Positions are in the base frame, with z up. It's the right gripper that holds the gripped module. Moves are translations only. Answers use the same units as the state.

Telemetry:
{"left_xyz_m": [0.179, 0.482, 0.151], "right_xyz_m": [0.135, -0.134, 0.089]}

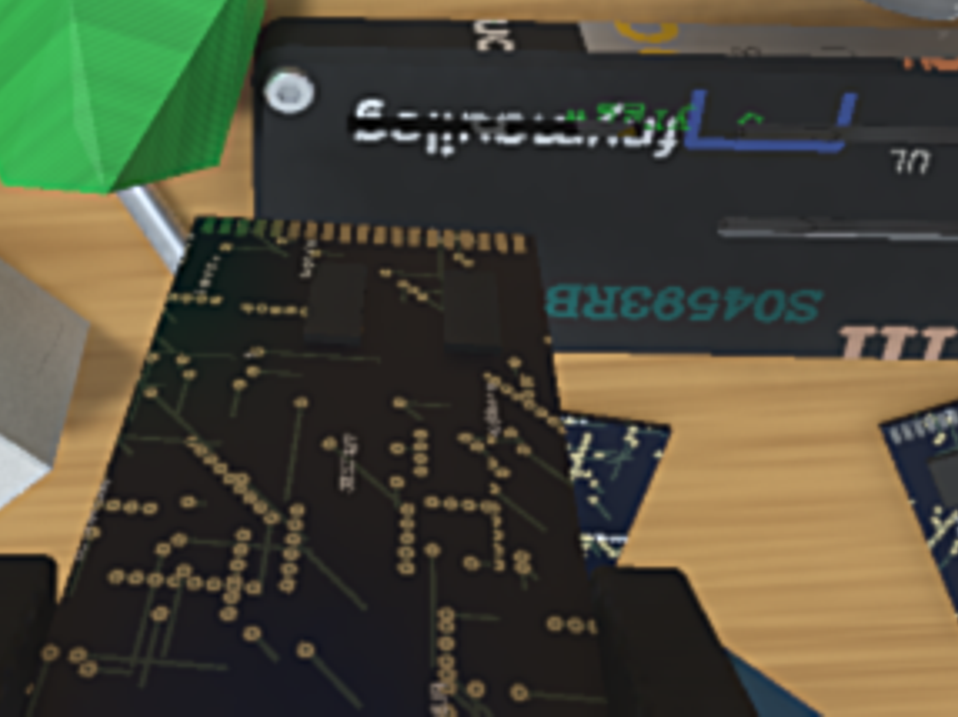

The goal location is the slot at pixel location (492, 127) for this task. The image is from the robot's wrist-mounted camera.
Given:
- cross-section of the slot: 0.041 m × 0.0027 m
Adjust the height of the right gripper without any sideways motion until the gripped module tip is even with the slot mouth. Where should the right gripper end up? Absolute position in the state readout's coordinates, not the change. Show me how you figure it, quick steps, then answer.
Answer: Now at [0.135, -0.134, 0.089]
Move by [0.000, 0.000, -0.028]
x: 0.135 + 0.000 = 0.135
y: -0.134 + 0.000 = -0.134
z: 0.089 - 0.028 = 0.061
Answer: [0.135, -0.134, 0.061]
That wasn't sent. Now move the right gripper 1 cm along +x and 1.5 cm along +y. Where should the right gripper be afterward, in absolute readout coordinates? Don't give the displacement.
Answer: [0.145, -0.119, 0.089]
